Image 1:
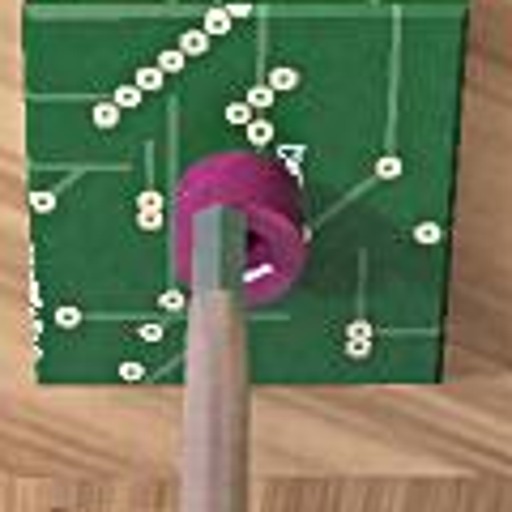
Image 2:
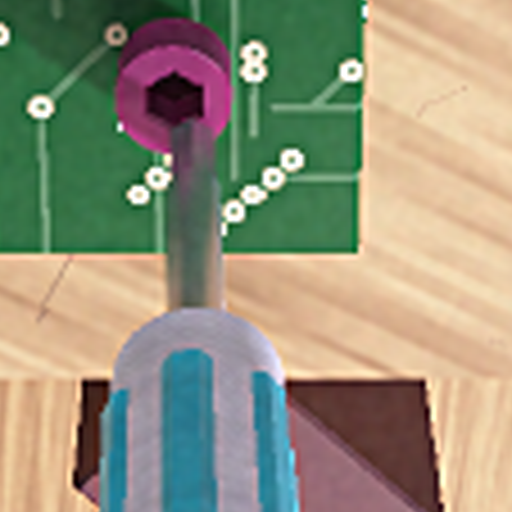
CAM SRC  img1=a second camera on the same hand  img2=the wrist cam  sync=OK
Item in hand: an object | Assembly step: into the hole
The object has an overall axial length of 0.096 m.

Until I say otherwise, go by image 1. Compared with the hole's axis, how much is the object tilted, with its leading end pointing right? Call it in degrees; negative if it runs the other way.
1
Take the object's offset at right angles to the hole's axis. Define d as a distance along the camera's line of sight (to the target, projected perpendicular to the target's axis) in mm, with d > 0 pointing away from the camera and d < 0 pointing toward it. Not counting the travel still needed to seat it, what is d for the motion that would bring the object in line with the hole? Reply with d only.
3.6
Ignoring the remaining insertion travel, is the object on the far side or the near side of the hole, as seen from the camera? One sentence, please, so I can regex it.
It is on the near side.
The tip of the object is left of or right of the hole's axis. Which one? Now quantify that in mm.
Left, 1.5 mm
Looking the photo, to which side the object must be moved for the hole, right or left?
Right
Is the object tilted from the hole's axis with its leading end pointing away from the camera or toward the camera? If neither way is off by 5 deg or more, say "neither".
neither
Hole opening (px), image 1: (239, 255)
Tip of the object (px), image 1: (219, 223)
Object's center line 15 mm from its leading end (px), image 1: (217, 362)
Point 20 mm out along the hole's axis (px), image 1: (245, 446)
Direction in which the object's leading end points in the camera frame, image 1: [0.00, -0.49, 0.87]
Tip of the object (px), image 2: (191, 141)
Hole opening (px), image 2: (173, 100)
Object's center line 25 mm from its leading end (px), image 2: (195, 276)
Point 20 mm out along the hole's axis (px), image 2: (168, 204)
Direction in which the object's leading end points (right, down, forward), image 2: [-0.02, -0.50, 0.86]
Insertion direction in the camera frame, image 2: [0.00, -0.51, 0.86]
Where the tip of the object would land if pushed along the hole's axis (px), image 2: (191, 139)
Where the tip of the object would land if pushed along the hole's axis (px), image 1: (219, 219)
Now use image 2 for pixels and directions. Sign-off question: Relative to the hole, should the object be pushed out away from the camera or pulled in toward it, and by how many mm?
In toward the camera, 3.5 mm
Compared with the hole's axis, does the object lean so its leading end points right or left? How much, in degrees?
Left, 1 deg
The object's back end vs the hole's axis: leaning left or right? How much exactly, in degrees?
Right, 1 deg
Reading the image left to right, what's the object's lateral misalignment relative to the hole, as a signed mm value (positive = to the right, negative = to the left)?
+1.7 mm
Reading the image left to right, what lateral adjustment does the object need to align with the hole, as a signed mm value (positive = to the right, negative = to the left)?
-1.7 mm
